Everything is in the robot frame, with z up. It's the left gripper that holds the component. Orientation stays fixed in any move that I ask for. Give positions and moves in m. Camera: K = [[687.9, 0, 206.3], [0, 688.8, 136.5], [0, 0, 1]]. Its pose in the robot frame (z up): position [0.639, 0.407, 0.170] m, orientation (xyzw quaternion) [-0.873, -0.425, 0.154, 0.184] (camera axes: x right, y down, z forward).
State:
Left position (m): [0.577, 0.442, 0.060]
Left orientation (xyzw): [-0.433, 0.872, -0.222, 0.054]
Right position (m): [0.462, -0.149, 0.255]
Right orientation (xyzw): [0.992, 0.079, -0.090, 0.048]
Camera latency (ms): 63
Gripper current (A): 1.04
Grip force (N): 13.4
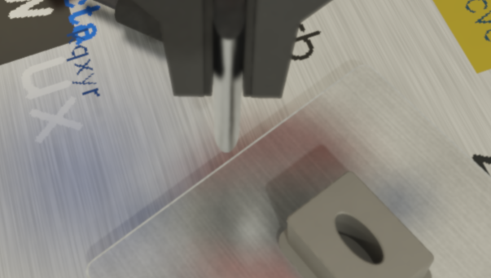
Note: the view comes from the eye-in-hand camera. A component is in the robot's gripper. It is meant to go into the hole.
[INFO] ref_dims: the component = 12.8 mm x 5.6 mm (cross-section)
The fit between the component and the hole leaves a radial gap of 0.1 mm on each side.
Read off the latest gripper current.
1.04 A

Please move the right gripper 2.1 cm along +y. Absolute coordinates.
[0.462, -0.128, 0.255]

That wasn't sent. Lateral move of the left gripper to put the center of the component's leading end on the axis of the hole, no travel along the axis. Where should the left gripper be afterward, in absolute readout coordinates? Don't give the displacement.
[0.612, 0.449, 0.060]
